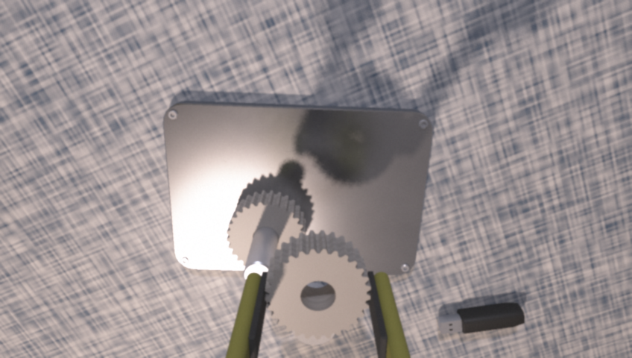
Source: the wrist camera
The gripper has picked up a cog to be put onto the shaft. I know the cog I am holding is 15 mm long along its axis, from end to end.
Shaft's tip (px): x=257, y=275
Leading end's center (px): x=316, y=273
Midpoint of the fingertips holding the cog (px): x=317, y=282
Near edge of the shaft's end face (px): x=258, y=264
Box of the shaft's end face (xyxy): [244, 264, 270, 286]
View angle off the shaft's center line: 34°
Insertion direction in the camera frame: [0.00, -0.36, 0.93]
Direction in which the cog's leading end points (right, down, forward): [-0.03, -0.35, 0.94]
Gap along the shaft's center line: 8.3 mm
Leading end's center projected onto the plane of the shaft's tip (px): x=316, y=262
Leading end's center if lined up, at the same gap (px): x=254, y=287
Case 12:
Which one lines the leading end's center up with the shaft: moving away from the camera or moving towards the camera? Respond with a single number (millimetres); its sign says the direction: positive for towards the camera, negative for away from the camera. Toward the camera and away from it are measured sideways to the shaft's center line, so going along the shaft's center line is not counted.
-9.2
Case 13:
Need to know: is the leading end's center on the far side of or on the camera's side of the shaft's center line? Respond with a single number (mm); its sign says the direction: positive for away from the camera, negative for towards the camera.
-9.2
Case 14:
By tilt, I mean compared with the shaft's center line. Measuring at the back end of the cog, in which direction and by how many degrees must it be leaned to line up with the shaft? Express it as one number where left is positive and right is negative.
+2°
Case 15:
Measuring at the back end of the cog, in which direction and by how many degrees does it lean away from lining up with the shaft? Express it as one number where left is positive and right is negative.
-2°
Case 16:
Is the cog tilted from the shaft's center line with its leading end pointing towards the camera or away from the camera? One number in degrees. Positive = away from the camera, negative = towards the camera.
+1
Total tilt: 2°
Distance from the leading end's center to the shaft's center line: 25.5 mm
